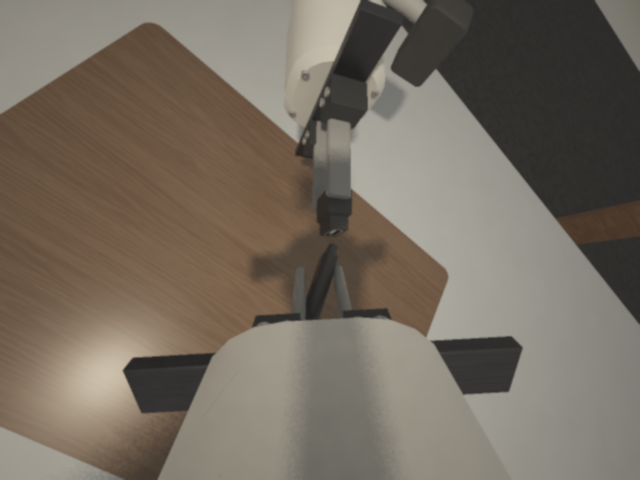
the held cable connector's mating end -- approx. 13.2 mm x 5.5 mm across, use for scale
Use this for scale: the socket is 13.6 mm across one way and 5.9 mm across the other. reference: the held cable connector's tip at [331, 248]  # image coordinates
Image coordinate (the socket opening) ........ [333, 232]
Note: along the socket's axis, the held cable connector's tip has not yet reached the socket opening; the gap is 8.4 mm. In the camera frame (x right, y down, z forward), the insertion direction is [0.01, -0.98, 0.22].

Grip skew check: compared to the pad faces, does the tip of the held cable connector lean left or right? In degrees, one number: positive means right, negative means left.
20.3
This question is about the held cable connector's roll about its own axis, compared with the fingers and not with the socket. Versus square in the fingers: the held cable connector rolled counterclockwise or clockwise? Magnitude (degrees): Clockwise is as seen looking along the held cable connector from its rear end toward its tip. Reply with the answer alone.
Clockwise, 14.3°
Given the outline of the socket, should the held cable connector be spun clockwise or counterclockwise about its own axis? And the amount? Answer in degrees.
Clockwise, 6.8°
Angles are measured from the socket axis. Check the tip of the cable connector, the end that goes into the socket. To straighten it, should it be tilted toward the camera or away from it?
Toward the camera
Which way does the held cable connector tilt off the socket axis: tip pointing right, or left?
Right
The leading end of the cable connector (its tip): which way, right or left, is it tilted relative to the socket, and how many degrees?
Right, 16.1°
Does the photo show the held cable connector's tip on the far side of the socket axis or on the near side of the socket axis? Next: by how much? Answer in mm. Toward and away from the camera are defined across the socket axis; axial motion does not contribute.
Can't tell exactly from this view: probably between 4.0 mm to the near side and 6.0 mm to the far side. I'd look again from closer, or from another side.
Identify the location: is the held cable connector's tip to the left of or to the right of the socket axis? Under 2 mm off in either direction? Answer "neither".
neither
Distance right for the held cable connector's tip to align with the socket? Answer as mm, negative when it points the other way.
0.9
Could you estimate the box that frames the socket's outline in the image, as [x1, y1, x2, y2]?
[325, 229, 341, 235]
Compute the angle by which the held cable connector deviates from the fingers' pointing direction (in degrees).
44.6°
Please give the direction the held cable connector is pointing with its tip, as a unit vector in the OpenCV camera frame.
[0.30, -0.85, 0.43]
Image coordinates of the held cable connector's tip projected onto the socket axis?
[333, 247]
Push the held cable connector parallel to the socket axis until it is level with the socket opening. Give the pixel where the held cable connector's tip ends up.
[331, 233]
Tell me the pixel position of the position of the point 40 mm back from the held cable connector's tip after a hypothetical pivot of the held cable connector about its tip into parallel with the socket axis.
[331, 321]
